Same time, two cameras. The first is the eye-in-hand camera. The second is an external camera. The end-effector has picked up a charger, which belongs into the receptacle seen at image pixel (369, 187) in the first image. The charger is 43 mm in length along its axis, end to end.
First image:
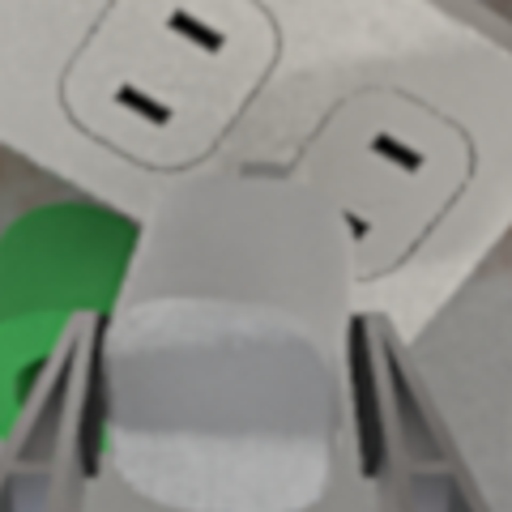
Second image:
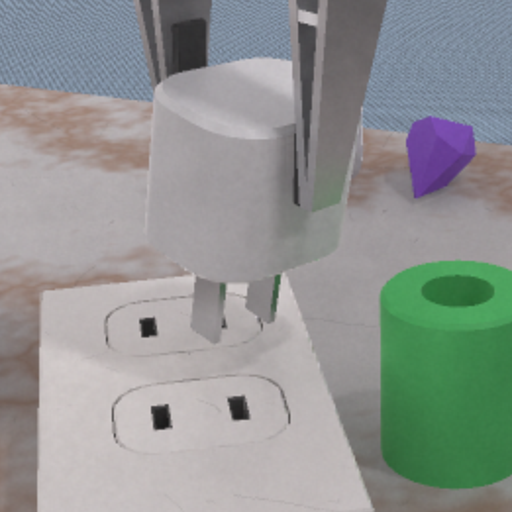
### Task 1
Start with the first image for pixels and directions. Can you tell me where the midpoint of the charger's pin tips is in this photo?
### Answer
[266, 205]

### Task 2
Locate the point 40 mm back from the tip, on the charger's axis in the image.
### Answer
[223, 402]

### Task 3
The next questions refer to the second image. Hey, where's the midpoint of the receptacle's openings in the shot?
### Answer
[182, 323]

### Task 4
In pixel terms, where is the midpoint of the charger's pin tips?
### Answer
[232, 326]

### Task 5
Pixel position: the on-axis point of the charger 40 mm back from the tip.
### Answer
[258, 110]

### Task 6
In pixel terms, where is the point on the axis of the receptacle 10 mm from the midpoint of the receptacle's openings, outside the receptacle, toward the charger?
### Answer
[178, 273]

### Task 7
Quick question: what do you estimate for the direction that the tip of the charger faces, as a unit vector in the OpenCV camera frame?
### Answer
[-0.12, 0.80, 0.59]

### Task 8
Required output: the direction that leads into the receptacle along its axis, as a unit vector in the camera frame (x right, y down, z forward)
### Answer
[0.05, 0.85, 0.53]

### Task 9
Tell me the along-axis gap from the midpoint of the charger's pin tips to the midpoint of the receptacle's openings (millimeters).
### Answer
4 mm

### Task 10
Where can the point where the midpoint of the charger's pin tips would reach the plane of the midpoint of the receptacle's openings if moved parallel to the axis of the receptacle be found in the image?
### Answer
[234, 348]

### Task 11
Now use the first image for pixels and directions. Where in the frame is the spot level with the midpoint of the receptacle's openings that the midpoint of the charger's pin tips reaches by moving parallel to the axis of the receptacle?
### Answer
[264, 190]

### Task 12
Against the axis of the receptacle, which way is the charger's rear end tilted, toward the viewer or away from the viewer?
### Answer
Away

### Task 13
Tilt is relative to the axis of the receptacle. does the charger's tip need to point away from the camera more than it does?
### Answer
yes

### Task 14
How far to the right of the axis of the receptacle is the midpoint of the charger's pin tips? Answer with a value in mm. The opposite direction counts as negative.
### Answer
-14

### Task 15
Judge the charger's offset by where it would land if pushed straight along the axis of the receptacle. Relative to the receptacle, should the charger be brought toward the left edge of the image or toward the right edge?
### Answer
It should be brought toward the right edge.

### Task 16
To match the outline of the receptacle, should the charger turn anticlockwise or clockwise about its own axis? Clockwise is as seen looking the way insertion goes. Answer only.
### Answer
Clockwise

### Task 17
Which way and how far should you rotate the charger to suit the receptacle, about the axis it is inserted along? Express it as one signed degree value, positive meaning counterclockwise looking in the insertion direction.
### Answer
-34°

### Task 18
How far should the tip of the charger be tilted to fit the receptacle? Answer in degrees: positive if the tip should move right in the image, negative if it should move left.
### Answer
-11°

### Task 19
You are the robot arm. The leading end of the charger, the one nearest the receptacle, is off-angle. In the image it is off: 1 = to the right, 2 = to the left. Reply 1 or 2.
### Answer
1

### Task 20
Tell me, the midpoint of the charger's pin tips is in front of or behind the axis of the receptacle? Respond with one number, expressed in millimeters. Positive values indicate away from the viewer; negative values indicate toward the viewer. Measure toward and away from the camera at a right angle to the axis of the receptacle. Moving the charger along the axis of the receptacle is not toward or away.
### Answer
-3

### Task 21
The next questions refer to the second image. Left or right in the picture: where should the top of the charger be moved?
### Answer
Left

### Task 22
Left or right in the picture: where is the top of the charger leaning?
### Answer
Right
